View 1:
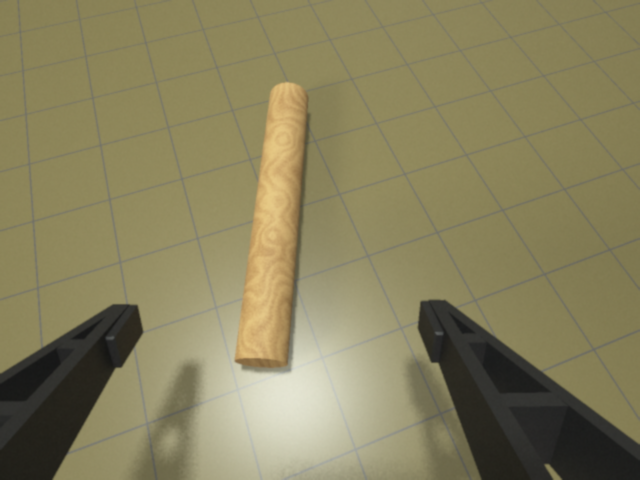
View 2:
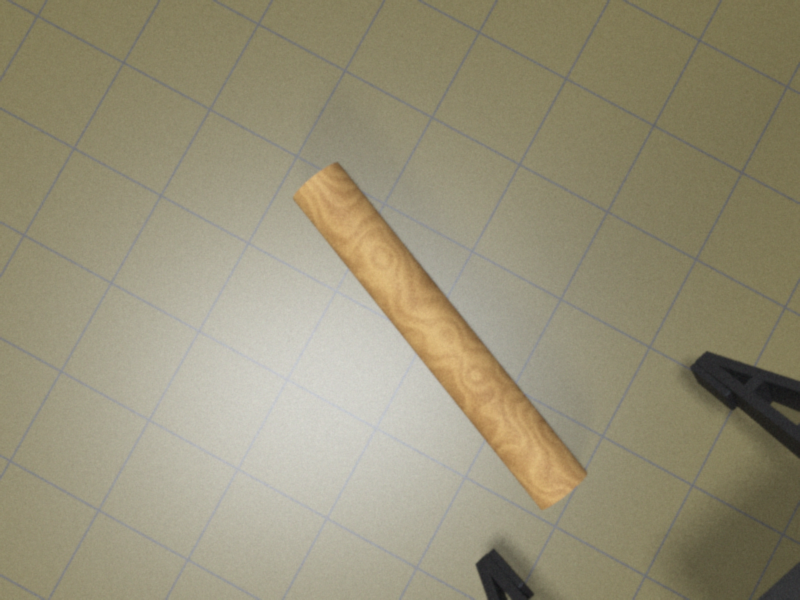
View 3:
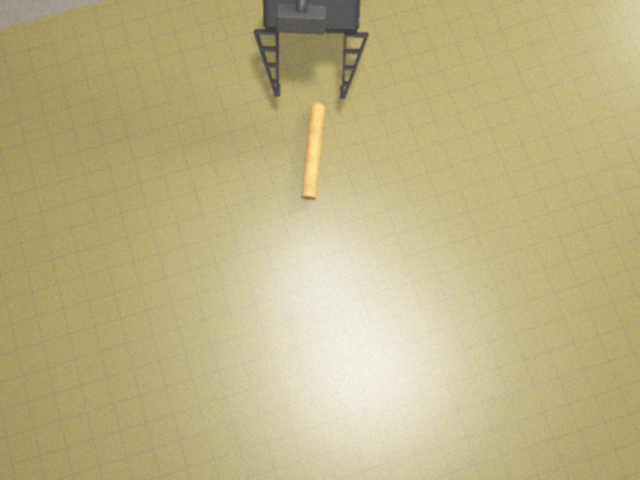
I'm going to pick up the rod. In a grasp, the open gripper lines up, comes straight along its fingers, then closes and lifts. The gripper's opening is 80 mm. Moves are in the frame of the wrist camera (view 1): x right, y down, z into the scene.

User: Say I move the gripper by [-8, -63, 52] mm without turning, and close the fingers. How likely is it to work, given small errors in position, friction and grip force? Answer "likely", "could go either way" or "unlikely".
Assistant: unlikely
